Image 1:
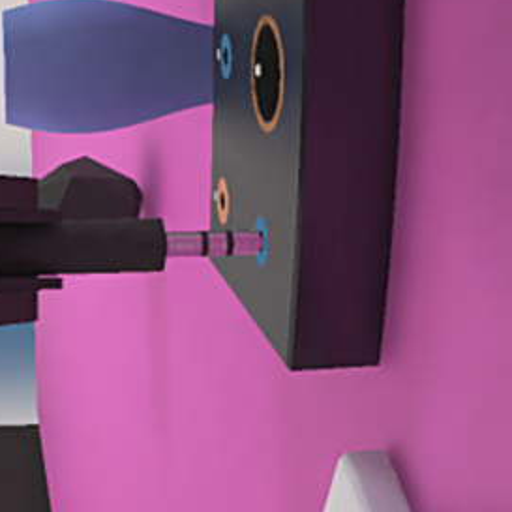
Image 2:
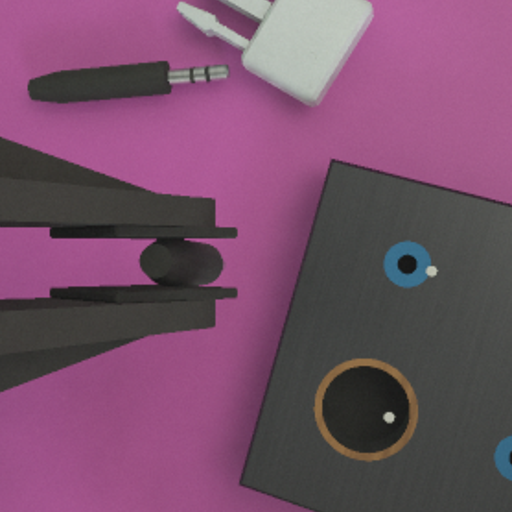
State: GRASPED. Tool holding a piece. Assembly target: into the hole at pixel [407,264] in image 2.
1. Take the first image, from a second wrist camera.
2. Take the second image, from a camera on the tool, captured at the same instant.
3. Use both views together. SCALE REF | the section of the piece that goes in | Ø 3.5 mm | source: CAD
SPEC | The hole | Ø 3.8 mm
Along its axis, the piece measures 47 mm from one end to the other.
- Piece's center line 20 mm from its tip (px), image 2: (195, 263)
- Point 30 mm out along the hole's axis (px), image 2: (410, 262)
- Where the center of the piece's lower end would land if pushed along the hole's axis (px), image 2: (226, 265)
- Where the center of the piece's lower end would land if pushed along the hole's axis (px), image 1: (327, 239)
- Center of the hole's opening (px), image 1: (261, 241)
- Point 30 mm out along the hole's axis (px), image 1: (92, 246)

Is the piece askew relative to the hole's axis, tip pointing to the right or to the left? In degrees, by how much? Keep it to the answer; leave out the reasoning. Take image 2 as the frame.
0 degrees
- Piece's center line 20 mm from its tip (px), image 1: (118, 246)
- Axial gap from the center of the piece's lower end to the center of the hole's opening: 10.0 mm
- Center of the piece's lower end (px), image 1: (260, 242)
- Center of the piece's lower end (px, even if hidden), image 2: (217, 264)

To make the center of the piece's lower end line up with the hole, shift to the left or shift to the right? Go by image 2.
Right

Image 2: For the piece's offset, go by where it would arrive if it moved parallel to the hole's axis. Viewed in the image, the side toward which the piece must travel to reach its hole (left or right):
Right
